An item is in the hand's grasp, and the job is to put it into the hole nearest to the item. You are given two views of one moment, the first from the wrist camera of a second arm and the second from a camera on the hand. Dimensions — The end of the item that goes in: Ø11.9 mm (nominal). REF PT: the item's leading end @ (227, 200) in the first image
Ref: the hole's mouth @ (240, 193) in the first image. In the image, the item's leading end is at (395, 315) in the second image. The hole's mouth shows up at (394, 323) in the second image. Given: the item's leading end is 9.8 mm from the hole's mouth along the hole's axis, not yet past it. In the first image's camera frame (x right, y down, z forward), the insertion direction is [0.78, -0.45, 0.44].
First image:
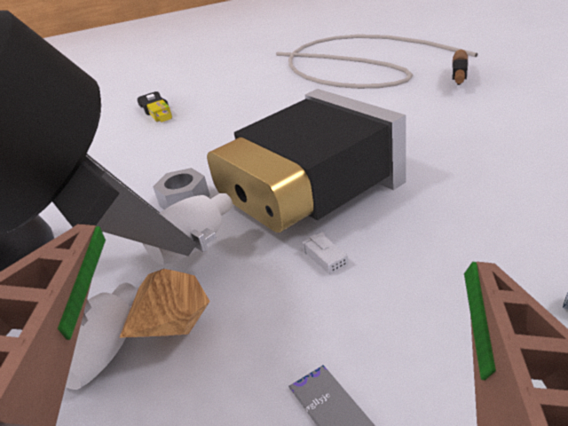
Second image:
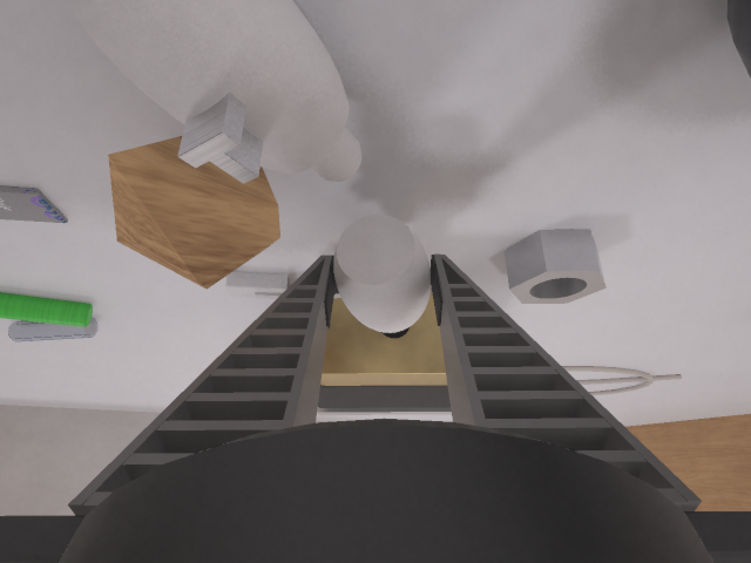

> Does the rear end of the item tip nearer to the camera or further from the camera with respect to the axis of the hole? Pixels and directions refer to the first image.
Nearer
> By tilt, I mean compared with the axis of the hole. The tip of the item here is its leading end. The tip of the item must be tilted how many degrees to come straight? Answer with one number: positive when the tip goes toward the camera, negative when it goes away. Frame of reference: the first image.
+6°
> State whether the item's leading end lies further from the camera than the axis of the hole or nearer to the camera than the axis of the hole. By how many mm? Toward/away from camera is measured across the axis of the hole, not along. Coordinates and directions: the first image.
0.1 mm further
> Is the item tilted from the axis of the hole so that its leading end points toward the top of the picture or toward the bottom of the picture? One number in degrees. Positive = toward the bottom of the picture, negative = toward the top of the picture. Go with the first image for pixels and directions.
-4
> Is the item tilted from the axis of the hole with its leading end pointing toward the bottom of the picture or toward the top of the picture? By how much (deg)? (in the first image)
4 degrees up
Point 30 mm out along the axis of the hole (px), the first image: (199, 215)
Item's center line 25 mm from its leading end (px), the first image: (194, 220)
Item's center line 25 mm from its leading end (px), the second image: (387, 290)
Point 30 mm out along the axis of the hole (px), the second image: (396, 295)
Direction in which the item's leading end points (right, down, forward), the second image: [0.12, 0.40, 0.91]
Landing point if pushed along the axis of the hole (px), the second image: (394, 323)
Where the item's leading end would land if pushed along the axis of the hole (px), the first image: (240, 193)
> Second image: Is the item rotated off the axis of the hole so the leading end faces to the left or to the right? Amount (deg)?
7 degrees right
